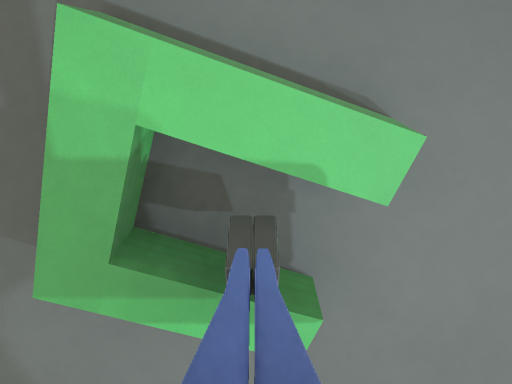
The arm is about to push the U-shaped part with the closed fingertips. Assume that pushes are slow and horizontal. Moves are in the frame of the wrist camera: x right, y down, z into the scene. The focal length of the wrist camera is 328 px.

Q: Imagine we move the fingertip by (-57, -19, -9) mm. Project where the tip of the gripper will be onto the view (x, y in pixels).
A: (84, 175)

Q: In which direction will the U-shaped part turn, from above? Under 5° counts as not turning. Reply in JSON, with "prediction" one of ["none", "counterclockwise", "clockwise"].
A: {"prediction": "none"}
